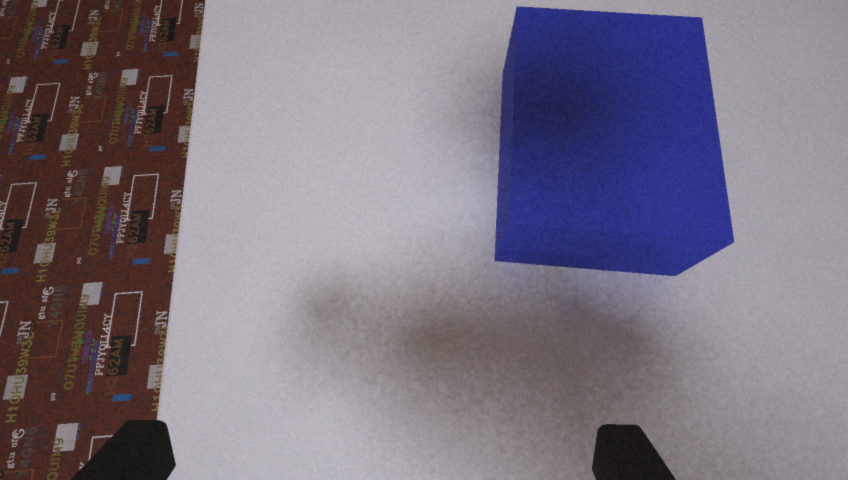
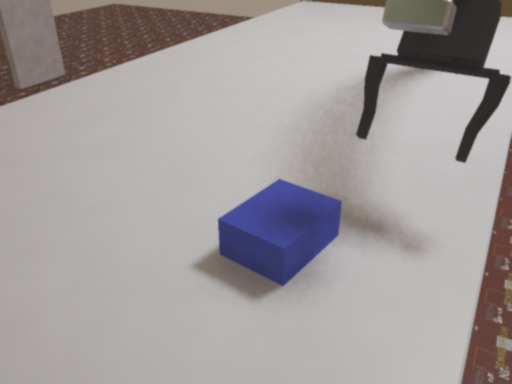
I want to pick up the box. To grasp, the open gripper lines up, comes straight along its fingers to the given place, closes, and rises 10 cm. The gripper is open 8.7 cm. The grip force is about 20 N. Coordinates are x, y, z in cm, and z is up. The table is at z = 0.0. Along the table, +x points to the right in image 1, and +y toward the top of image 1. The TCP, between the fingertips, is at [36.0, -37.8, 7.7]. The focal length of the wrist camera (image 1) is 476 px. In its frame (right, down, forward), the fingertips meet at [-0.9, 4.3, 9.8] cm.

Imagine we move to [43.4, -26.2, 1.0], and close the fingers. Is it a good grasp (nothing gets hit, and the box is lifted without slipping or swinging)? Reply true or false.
true
